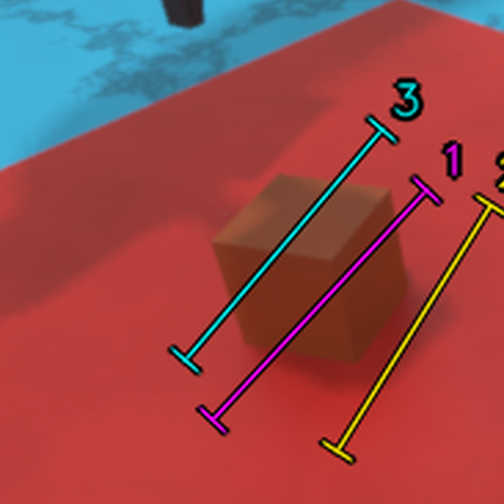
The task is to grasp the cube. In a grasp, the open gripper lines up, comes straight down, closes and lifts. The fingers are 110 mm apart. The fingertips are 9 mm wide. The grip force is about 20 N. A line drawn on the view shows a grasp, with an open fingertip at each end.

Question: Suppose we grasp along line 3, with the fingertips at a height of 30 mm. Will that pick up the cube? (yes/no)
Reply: yes
